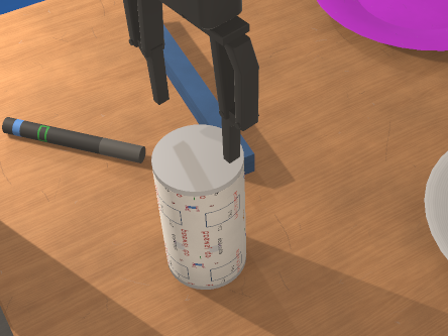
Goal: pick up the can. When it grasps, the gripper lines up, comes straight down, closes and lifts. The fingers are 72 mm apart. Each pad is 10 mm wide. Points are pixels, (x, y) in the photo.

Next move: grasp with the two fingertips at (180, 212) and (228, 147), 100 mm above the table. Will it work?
Yes.
